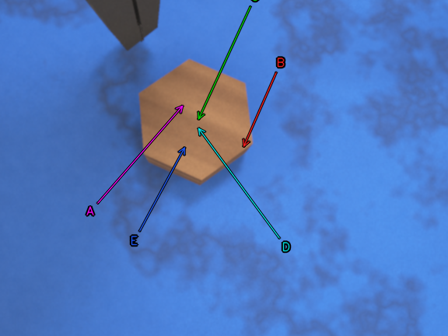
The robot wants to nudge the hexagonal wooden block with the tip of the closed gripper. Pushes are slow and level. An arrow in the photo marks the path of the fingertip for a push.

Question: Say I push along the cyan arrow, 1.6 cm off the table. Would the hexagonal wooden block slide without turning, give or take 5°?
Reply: Yes.
